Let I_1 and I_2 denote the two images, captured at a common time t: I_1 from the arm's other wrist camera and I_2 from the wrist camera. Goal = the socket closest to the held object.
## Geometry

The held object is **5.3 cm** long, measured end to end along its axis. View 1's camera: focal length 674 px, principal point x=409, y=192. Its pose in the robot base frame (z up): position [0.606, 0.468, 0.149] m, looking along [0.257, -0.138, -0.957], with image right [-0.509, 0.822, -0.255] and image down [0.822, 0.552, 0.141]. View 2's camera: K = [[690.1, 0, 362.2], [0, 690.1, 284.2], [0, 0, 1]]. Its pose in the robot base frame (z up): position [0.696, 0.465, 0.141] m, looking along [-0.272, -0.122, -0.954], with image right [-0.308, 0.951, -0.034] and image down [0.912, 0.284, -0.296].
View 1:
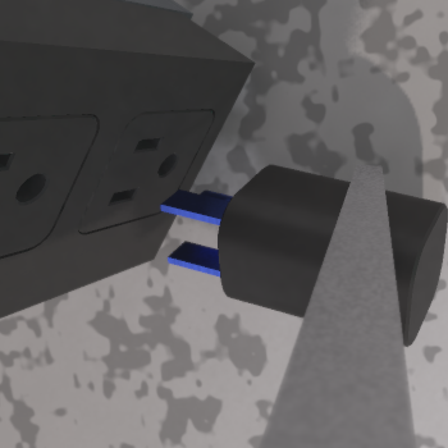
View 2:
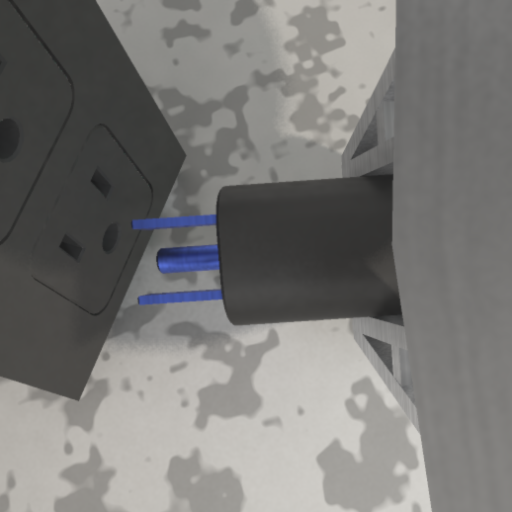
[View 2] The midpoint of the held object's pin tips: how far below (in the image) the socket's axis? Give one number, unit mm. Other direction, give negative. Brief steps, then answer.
Tip at x=149, y=261, socket at x=99, y=226
Gap along the axis ≈ 11.6 mm
Pushed straight in, it lands at x=90, y=243
Its miss has a component of 19.3 px down in the image
Scale that way ≈ 5.51 px/mm
Offset = 19.3 / 5.51 = 3.5 mm
So: 3.5
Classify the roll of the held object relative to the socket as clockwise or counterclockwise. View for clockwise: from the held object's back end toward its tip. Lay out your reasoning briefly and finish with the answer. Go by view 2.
Across its tip, its midline runs from x=146, y=222 to x=152, y=301
Matched to the socket, that would run from x=150, y=224 to x=148, y=299
So it's rolled about 20° counterclockwise
So: counterclockwise
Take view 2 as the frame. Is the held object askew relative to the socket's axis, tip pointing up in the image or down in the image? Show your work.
Tip at x=149, y=261
30 mm back along its center line: x=316, y=250
If it were straight, that would be at x=307, y=310
The difference has a component of 60.5 px up in the image
At about 5.68 px/mm, that's 60.5 / 5.68 = 10.7 mm
Its back end leans asin(10.7 / 30) = 21° that way, so its tip points down in the image
So: down
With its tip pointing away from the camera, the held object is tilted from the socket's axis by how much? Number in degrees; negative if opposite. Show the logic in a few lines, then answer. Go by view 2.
If it were straight, the held object would be seen about 66° from end-on
It's seen about 72° from end-on
Its back end leans 72 - 66 = 6° away from the camera, so its tip points toward the camera
So: -6
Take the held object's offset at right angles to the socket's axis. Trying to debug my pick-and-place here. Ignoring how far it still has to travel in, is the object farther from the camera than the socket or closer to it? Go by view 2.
Closer
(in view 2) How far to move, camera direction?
1.1 mm away from the camera.
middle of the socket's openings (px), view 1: x=151, y=168
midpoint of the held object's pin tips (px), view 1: x=186, y=213
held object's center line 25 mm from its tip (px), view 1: x=295, y=240
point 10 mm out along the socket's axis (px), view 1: x=188, y=194
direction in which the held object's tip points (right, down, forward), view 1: [-0.95, -0.21, 0.22]
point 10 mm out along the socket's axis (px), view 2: x=149, y=241
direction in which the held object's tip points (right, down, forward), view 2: [-1.00, 0.07, 0.01]
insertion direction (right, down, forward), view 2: [-0.95, -0.28, 0.12]
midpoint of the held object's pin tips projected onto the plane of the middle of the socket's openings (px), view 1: x=143, y=183
